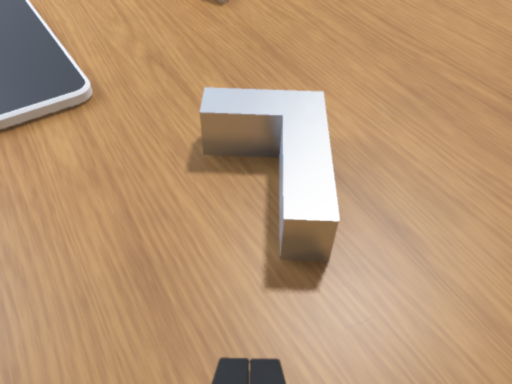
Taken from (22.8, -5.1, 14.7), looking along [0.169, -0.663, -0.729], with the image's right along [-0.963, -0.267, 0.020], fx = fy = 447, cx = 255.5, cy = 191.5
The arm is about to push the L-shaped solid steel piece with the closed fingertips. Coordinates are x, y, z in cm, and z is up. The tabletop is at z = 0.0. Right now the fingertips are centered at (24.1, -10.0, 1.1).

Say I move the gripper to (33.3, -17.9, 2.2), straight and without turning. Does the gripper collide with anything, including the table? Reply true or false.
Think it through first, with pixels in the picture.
Path of the gripper's tip: (249, 381) to (95, 133)
Height above the table: 1.1 cm to 2.2 cm
Nothing is in the way.
Answer: false
